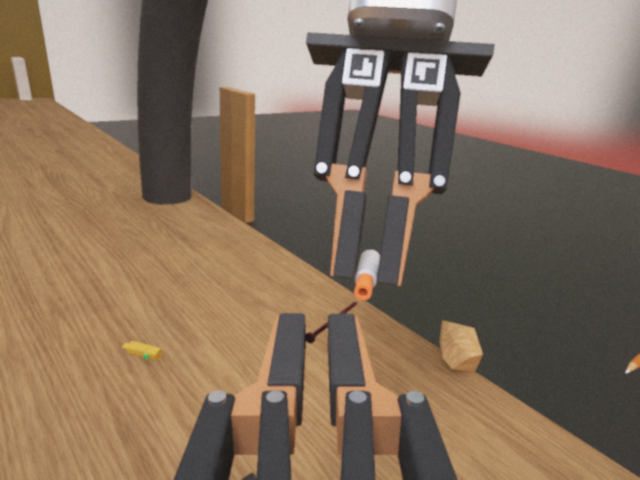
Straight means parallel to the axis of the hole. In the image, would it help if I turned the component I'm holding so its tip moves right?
No

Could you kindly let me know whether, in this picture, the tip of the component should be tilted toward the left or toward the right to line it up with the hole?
The tip should be tilted toward the left.

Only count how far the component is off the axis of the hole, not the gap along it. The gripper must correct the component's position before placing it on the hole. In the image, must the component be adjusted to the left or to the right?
To the right
